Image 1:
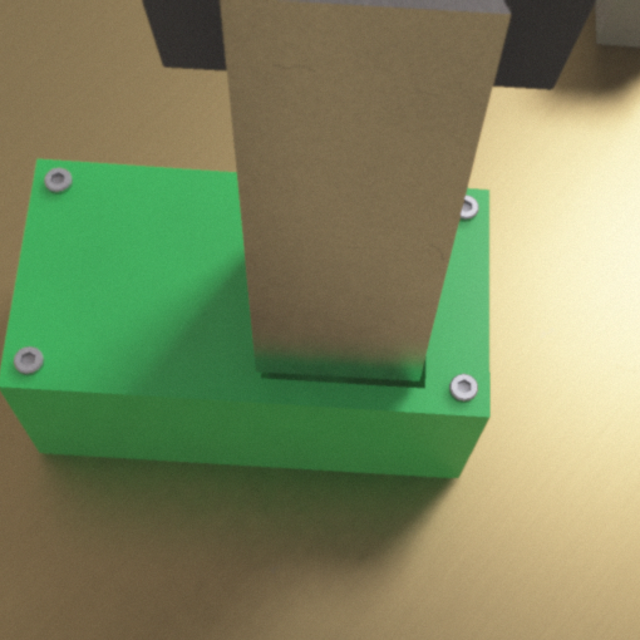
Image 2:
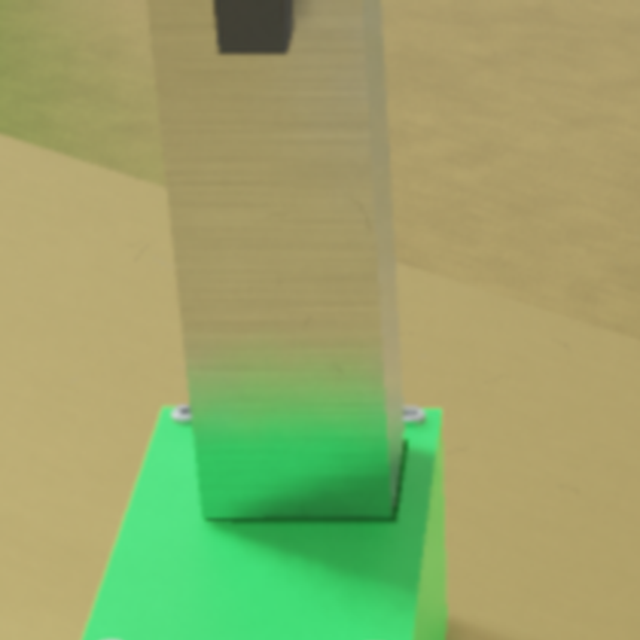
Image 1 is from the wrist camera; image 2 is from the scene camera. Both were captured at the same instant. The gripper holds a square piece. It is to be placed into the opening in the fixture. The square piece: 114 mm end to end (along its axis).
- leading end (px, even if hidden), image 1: (341, 304)
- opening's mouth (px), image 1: (347, 308)
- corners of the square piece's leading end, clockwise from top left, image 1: (273, 236), (416, 244), (413, 377), (262, 368)
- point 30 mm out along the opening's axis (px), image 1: (356, 240)
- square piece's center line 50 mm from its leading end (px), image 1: (350, 176)
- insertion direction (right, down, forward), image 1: [-0.05, 0.39, 0.92]
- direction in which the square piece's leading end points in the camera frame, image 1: [-0.03, 0.40, 0.91]
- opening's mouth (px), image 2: (309, 479)
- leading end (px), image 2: (306, 478)
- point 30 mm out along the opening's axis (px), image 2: (300, 320)
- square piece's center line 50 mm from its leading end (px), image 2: (285, 208)
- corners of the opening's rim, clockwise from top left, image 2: (228, 437), (409, 439), (396, 523), (203, 521)
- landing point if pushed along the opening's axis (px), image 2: (307, 482)
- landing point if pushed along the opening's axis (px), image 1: (341, 306)

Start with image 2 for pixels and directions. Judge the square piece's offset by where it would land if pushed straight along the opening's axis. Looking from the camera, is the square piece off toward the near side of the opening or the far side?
Near side

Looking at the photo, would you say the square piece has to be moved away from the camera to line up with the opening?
Yes

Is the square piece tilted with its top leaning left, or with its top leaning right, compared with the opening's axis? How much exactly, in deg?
left, 1°

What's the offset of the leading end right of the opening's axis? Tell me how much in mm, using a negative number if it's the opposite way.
-0.5

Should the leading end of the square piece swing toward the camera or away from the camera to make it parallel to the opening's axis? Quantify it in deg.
toward, 1°

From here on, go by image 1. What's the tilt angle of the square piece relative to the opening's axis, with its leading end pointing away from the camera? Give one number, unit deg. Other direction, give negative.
-1

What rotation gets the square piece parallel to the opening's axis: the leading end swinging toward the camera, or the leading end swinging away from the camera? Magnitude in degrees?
away, 1°

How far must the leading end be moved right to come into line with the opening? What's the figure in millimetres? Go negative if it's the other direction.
1.3

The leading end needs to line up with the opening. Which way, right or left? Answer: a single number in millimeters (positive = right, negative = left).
1.3
